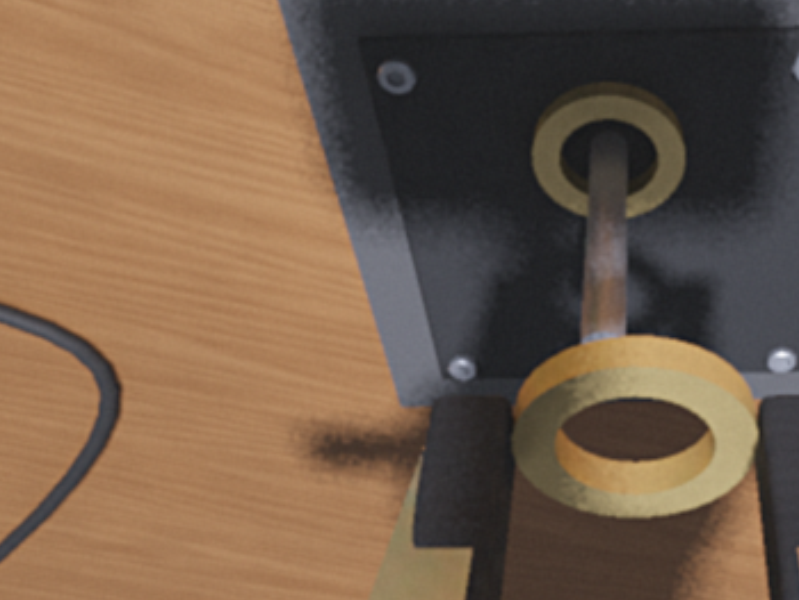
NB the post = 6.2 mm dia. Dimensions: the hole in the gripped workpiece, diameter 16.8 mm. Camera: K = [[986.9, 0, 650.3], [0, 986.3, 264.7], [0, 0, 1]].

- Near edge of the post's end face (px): (603, 332)

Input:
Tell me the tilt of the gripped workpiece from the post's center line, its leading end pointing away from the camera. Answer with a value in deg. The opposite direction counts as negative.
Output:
0

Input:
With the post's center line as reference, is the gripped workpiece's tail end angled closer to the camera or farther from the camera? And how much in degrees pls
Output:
0°
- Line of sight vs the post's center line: 47°
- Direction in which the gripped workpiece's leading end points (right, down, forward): [-0.01, -0.68, 0.73]
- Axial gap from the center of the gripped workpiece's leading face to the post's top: 0.0244 m
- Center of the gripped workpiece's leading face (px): (635, 415)
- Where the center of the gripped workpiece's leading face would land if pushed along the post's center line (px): (635, 262)

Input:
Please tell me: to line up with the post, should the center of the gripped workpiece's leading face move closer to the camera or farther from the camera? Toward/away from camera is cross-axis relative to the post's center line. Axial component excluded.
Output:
Farther

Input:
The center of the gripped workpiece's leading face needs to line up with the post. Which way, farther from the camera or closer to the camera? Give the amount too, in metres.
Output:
Farther, 0.0159 m
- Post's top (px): (602, 347)
